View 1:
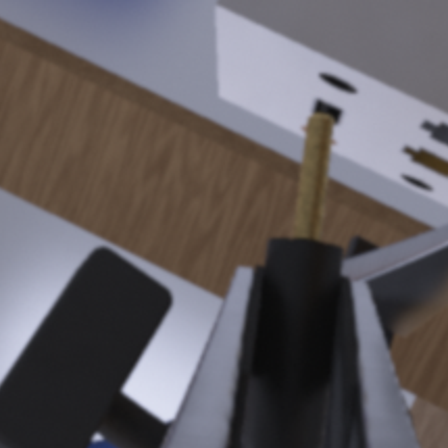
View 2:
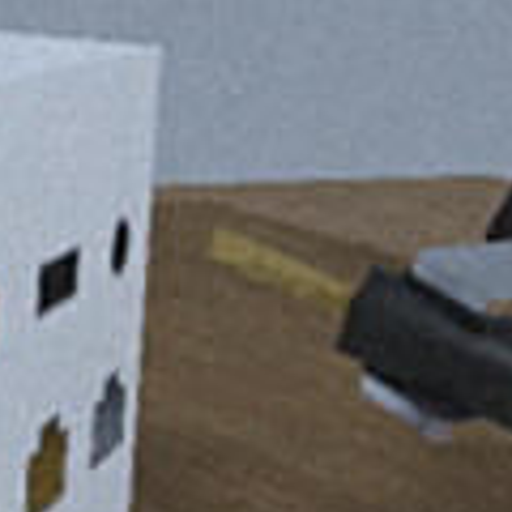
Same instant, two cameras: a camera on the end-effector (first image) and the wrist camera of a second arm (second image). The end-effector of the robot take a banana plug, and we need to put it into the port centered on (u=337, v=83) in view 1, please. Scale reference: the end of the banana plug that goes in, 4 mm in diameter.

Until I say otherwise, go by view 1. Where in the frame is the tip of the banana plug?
(321, 115)
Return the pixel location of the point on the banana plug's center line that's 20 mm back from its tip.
(304, 259)
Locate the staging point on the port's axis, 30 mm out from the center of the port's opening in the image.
(253, 266)
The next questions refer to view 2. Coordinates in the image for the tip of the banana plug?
(212, 241)
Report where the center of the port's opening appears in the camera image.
(120, 247)
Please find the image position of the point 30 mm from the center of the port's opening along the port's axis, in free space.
(387, 279)
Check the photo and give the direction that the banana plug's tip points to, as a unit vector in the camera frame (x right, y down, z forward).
[-0.89, -0.42, 0.18]
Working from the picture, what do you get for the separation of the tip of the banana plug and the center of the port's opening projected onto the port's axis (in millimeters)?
8.0
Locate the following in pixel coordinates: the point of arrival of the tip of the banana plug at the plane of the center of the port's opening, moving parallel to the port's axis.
(145, 233)
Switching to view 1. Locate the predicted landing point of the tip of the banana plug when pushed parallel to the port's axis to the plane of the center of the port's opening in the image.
(344, 67)
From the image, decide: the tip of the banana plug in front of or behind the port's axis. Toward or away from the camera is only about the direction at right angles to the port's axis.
In front
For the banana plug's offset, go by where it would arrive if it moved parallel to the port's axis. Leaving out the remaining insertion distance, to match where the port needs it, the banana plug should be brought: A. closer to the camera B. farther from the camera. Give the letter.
B
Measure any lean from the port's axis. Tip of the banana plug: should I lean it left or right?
Right.
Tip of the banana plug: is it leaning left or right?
Left.
